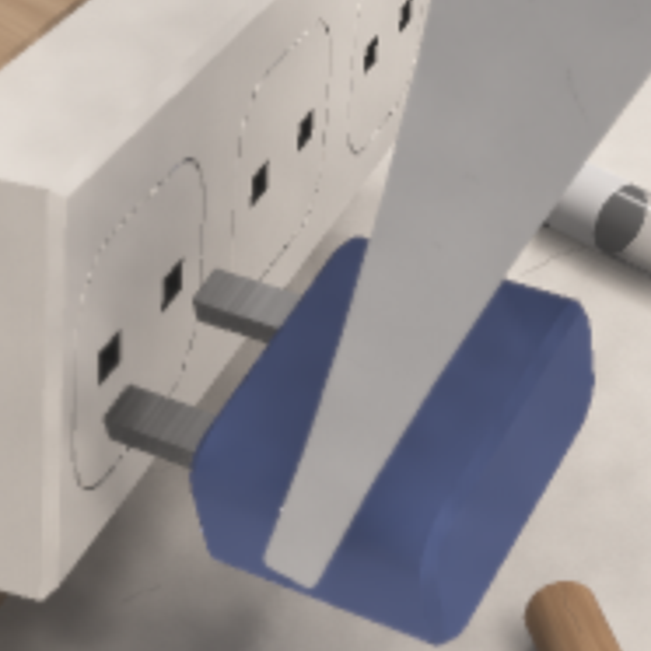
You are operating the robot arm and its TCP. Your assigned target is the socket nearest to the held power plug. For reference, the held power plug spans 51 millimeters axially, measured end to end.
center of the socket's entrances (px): [141, 320]
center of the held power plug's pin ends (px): [160, 350]
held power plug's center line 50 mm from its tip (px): [512, 470]
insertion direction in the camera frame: [-0.93, -0.18, 0.33]
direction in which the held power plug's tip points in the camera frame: [-0.83, -0.24, 0.50]
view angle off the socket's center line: 72 deg
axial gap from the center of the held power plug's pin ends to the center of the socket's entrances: 3.7 mm
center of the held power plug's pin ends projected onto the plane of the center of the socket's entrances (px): [134, 344]
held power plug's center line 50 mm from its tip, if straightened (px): [539, 437]
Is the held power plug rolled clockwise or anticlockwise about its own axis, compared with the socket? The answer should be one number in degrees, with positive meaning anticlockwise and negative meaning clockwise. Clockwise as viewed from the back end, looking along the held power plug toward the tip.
22
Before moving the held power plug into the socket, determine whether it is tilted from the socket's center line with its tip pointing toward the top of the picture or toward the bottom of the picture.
up
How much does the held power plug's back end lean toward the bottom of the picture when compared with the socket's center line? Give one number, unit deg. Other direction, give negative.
5
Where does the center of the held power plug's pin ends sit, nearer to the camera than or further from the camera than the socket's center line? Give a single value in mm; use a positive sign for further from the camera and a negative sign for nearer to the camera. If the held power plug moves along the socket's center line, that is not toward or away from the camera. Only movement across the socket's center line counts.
-0.9
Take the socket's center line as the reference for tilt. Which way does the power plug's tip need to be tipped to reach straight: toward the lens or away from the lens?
Toward the lens, by 11°.
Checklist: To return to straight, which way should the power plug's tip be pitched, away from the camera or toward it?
The tip should be pitched 11° toward the camera.
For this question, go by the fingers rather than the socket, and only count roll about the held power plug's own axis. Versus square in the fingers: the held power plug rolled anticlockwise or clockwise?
anticlockwise
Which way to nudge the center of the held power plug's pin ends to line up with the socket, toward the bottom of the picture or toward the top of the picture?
up
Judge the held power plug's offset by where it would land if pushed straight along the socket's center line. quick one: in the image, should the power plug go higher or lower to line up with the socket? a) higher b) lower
a
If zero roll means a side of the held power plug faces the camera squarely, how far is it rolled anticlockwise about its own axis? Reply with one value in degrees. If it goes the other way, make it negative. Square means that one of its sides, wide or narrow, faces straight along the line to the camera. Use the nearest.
-35
